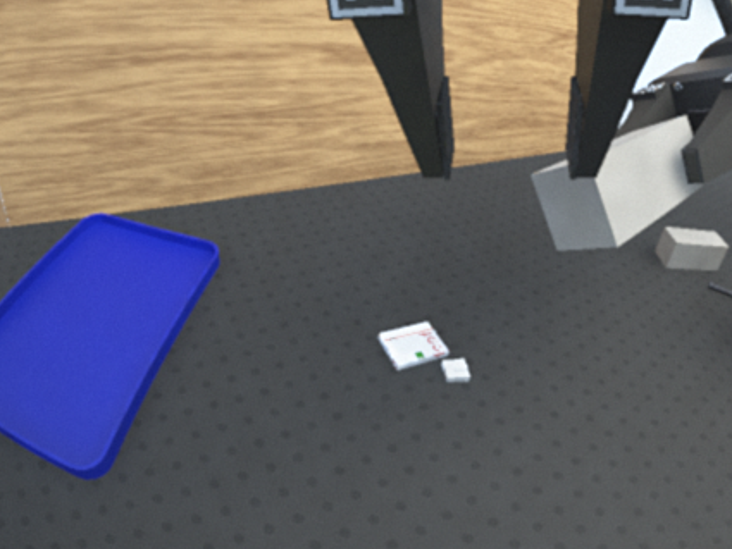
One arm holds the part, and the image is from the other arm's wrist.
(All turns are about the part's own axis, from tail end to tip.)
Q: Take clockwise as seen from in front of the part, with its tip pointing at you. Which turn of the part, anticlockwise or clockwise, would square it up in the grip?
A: Clockwise
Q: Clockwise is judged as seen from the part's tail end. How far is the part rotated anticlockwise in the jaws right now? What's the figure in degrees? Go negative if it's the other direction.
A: -10
